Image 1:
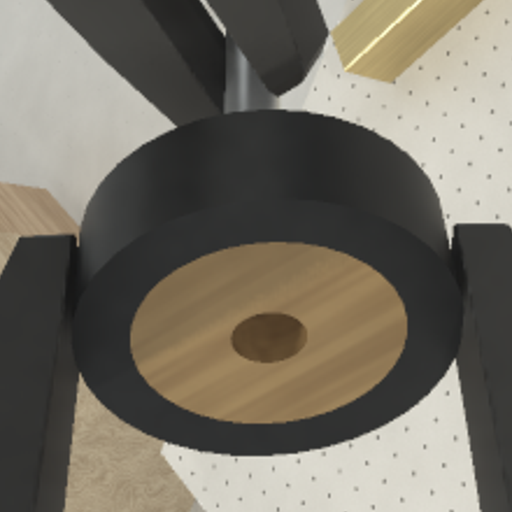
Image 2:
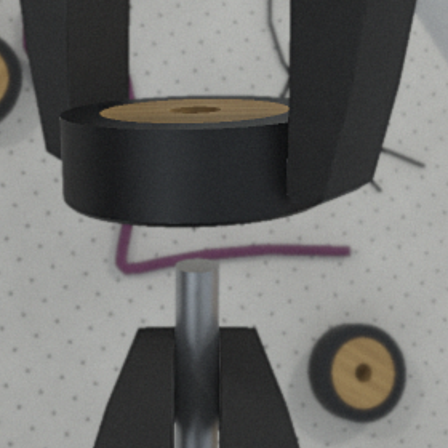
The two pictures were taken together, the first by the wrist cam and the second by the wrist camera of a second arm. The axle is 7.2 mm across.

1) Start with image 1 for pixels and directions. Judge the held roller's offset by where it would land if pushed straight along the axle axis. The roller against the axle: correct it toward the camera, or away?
toward the camera
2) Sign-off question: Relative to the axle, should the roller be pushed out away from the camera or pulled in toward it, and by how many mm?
In toward the camera, 0.9 mm
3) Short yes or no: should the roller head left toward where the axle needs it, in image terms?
Yes
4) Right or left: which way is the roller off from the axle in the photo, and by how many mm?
Right, 0.9 mm
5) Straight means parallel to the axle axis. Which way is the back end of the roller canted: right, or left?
It's canted right.
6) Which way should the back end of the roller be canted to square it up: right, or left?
It should be canted left.
